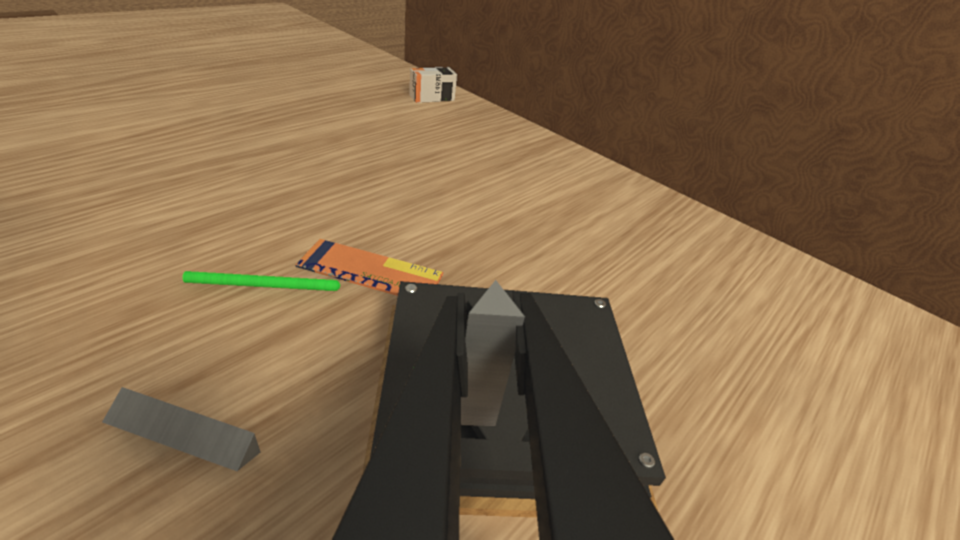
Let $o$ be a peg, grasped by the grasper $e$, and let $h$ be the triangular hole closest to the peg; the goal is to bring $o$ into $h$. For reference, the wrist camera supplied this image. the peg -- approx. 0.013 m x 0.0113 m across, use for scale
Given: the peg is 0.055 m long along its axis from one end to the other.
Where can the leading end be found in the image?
(474,414)
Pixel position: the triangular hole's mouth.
(466,427)
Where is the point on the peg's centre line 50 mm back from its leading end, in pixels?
(494,314)
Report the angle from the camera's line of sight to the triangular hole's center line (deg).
32°
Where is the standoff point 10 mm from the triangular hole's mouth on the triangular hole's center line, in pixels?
(469,410)
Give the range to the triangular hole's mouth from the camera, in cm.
17.5 cm
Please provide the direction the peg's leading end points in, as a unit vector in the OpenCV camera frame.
[-0.10, 0.70, 0.71]
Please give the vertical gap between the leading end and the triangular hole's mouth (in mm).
16.3 mm
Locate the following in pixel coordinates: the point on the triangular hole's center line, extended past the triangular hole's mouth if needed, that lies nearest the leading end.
(472,399)
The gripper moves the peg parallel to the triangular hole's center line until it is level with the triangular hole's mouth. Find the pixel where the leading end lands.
(469,441)
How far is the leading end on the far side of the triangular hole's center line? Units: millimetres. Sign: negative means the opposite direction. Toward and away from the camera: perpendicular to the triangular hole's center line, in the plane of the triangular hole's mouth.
-5.2
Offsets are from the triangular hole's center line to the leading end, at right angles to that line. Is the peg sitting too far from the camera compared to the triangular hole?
No
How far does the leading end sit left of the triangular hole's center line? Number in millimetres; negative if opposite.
-1.7
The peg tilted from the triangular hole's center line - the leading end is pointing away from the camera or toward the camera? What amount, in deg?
away, 6°
